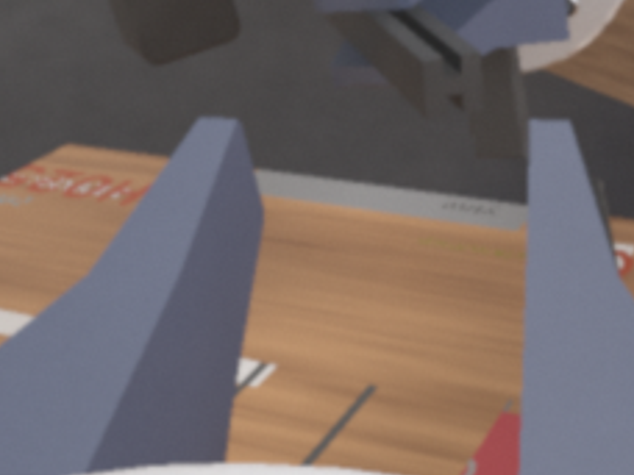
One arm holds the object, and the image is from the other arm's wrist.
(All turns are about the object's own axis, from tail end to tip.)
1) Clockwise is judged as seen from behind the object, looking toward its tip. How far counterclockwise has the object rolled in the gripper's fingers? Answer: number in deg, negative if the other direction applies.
+8
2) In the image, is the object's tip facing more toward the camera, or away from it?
toward
